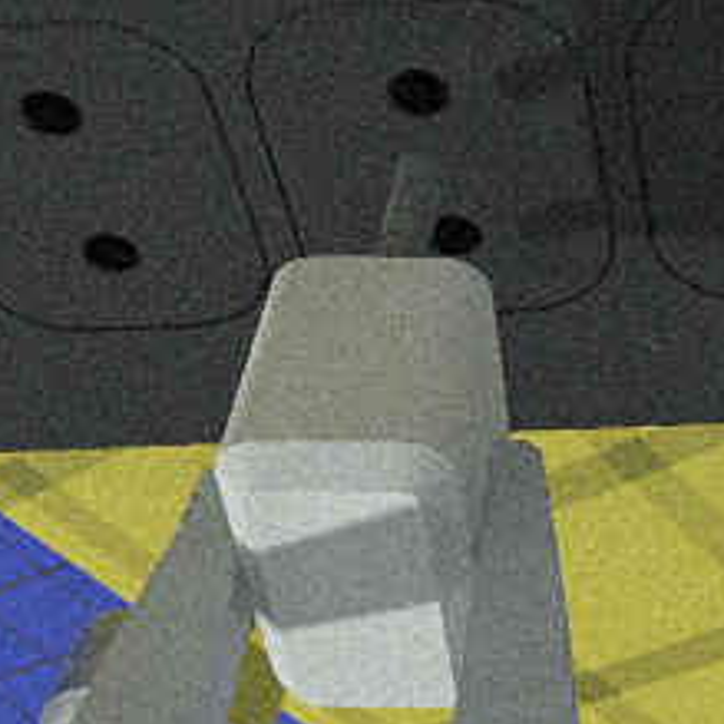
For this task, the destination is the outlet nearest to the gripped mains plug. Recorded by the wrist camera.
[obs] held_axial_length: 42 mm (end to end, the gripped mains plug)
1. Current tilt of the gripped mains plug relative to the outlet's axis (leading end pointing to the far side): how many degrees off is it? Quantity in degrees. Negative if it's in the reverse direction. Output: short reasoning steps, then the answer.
If it were straight, the gripped mains plug would be seen about 44° from end-on
It's seen about 43° from end-on
Its rear end leans 44 - 43 = 1° to the near side, so its leading end points to the far side
Final answer: 1

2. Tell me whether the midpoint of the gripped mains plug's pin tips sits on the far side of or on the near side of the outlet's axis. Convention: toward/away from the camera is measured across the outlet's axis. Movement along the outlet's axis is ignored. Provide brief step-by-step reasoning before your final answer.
Leading end at (434, 243), outlet at (437, 169)
Gap along the axis ≈ 9.8 mm
Pushed straight in, it lands at (447, 177)
Its miss has a component of 6.0 px to the far side
Scale that way ≈ 7.38 px/mm
Offset = 6.0 / 7.38 = 0.8 mm
Final answer: far side

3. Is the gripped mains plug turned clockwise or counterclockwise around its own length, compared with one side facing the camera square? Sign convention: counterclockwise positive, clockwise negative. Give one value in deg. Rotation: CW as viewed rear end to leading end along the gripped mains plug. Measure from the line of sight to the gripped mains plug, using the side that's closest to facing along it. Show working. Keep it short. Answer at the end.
Across its leading end, its midline runs from (412, 243) to (455, 243)
Square to the camera, that would run from (412, 239) to (455, 247)
So it's rolled about 16° counterclockwise
Final answer: 16

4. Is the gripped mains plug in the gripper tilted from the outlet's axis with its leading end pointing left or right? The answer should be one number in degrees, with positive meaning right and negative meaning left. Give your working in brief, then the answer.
Leading end at (434, 243)
30 mm back along its center line: (382, 482)
If it were straight, that would be at (384, 488)
The difference has a component of 3.2 px left
At about 12.08 px/mm, that's 3.2 / 12.08 = 0.3 mm
Its rear end leans asin(0.3 / 30) = 1° that way, so its leading end points right
Final answer: 1

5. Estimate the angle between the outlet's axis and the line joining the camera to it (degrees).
42

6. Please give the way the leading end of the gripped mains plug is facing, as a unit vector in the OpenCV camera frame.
[0.03, -0.64, 0.77]

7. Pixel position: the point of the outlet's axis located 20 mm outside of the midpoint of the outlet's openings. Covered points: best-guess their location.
(407, 310)

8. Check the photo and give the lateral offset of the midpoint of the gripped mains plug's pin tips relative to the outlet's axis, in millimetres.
1.4
